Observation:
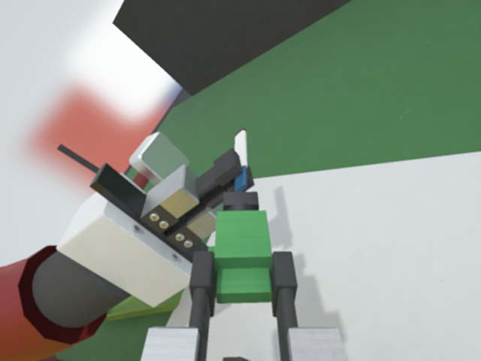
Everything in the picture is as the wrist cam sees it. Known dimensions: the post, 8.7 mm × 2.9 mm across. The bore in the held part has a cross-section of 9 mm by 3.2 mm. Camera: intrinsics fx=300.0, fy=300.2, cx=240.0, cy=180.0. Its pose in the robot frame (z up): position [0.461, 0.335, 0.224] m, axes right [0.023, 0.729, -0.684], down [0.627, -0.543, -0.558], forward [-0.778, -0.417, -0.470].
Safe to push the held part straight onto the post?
No. Twist the held part 44 deg counterclockwise, as seen from its back end. Then guide it straight on.

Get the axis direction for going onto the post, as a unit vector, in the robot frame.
[-1.00, 0.00, -0.03]

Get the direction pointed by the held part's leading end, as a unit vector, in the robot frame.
[-1.00, -0.03, -0.03]

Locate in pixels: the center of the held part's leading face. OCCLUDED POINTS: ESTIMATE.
(240, 200)

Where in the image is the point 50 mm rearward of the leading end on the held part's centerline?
(243, 277)

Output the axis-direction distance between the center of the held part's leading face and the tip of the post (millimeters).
10 mm

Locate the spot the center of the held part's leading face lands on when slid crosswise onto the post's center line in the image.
(240, 200)

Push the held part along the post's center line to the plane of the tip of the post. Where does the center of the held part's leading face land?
(240, 189)

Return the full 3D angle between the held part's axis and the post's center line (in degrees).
2 deg
